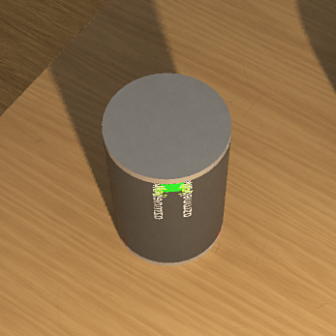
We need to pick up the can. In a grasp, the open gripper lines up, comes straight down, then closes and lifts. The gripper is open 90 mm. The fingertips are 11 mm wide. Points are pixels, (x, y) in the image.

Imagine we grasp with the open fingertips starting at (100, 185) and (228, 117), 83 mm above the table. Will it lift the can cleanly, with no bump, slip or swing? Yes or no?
Yes
